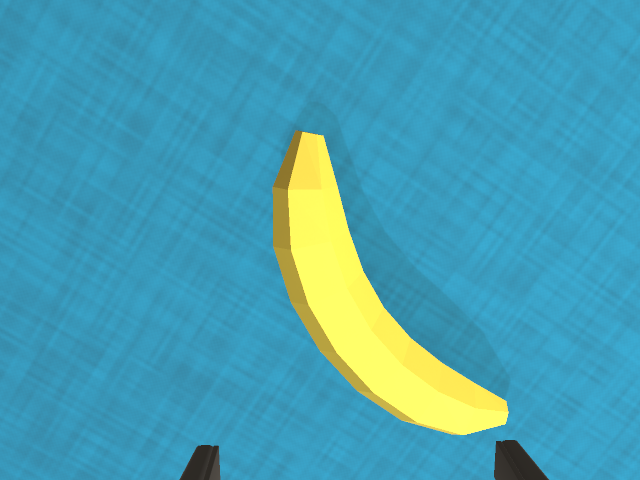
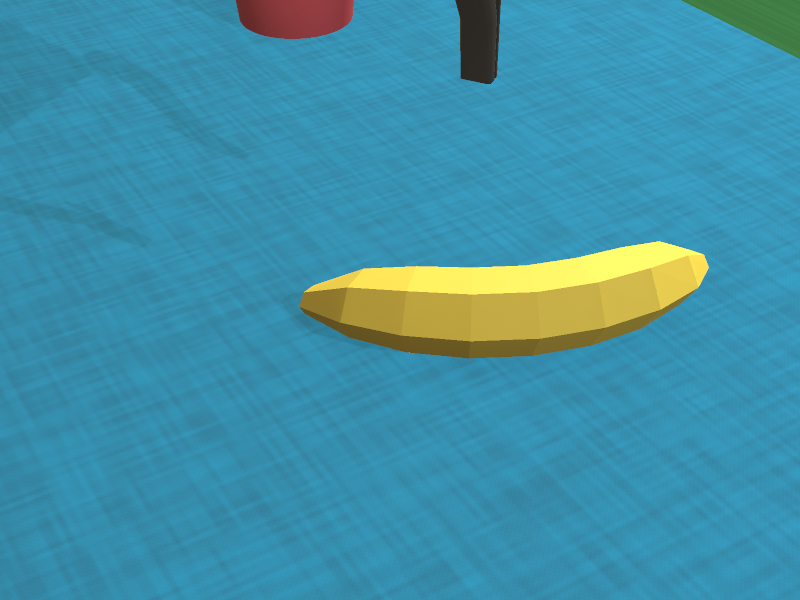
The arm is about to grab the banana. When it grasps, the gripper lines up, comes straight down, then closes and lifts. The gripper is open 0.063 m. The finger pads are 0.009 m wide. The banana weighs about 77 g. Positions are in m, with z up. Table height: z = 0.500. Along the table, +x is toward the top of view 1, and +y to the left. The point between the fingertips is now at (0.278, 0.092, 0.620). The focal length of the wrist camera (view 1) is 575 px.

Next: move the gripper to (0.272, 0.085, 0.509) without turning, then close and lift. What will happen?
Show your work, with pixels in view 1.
Open fingertips: (276, 322) and (426, 320)
Their height above the table: 0.009 m
Way in: clear.
The fingers overlap it by 0.019 m from their tips.
Width at the pads: 0.044 m
Once gripped, the pads press on it about 5° from head-on.
Weight: about 77 g
Center of mass: (365, 318), 0.005 m horizontally from the middle of where it's gripped
The pads can hold that.
Answer: It's held firmly, and lifts cleanly.

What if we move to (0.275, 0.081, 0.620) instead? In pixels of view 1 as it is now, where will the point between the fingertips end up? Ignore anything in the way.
(404, 472)
